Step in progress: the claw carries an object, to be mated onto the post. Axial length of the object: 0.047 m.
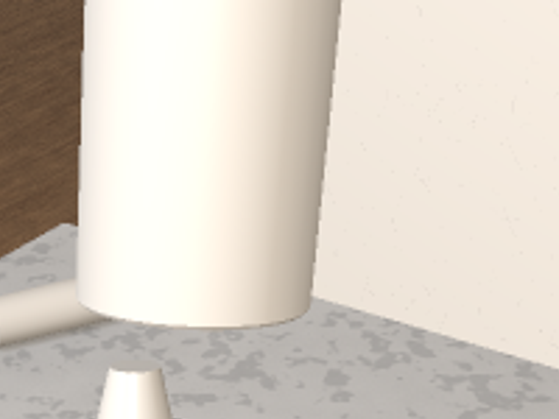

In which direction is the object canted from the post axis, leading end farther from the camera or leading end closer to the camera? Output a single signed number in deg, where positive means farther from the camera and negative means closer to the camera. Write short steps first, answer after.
If it were straight, the object would be seen about 78° from end-on
It's seen about 78° from end-on
Its tail end leans 78 - 78 = 0°
Final answer: 0
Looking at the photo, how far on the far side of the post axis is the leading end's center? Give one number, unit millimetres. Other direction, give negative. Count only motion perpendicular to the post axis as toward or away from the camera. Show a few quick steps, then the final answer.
Leading end at [192, 303], post at [135, 366]
Gap along the axis ≈ 4.6 mm
Pushed straight on, it lands at [190, 370]
Its miss has a component of 4.8 px closer to the camera
Scale that way ≈ 3.64 px/mm
Offset = 4.8 / 3.64 = 1.3 mm
Final answer: -1.3
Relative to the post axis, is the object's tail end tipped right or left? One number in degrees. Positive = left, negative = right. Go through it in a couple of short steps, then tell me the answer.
Leading end at [192, 303]
10 mm back along its center line: [202, 149]
If it were straight, that would be at [196, 149]
The difference has a component of 6.3 px right
At about 15.38 px/mm, that's 6.3 / 15.38 = 0.4 mm
Its tail end leans asin(0.4 / 10) = 2° that way, so its leading end points left
Final answer: -2
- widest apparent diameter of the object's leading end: 234 px
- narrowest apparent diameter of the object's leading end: 51 px
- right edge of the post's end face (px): [160, 366]
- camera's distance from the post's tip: 10.5 cm
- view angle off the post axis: 76°
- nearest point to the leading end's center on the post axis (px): [135, 300]
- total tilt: 2°
